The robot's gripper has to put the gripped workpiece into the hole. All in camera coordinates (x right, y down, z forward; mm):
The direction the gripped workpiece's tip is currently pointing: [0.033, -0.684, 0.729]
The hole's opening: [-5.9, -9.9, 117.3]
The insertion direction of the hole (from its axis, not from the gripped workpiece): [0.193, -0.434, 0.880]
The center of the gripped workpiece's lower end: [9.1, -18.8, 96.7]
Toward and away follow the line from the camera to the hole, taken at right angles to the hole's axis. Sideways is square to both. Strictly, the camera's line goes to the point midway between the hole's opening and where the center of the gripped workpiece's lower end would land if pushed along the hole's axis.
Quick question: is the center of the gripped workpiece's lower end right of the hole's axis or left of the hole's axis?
Right
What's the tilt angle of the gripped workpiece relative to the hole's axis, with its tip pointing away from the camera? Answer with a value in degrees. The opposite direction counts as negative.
-11
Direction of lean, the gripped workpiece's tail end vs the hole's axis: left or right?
Right
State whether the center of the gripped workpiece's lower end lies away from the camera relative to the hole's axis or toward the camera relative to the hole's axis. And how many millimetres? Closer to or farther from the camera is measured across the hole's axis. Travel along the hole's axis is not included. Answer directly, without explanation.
23.2 mm toward
